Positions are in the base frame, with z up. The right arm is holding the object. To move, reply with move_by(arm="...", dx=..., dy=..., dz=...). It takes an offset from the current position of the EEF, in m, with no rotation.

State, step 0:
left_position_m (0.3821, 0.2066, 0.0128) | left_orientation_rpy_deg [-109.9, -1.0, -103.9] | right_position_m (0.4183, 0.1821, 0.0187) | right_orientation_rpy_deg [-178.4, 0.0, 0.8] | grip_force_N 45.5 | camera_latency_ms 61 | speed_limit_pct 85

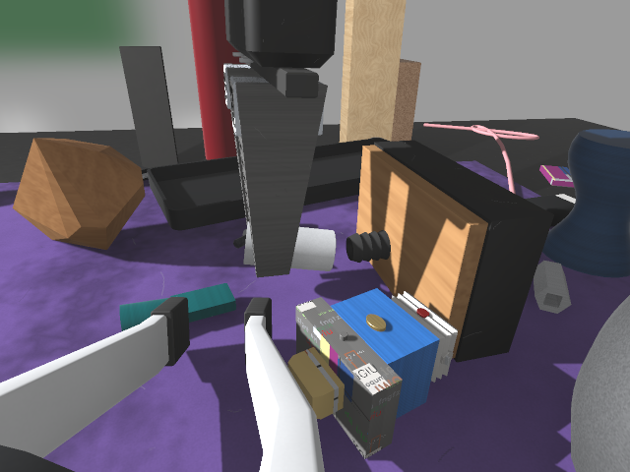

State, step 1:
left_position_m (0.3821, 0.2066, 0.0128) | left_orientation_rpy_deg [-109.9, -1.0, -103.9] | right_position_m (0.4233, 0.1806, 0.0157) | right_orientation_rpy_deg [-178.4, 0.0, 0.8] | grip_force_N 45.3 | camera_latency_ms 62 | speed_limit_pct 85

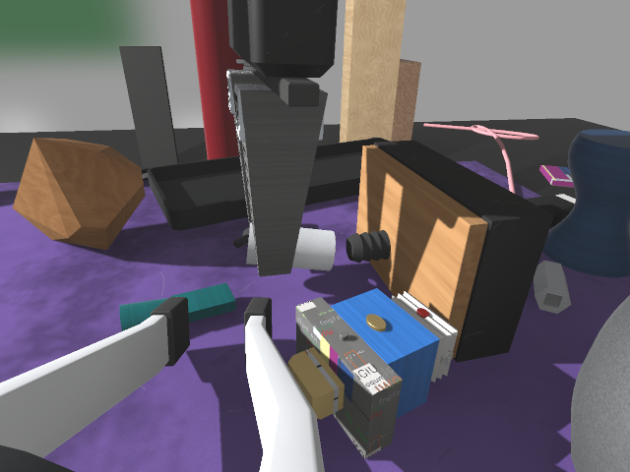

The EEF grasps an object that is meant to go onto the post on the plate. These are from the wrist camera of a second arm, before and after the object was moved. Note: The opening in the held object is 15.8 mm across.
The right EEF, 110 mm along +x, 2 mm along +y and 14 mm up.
move_by(arm="right", dx=0.1100, dy=0.0020, dz=0.0140)

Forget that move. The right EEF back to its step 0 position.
move_by(arm="right", dx=-0.0050, dy=0.0015, dz=0.0030)
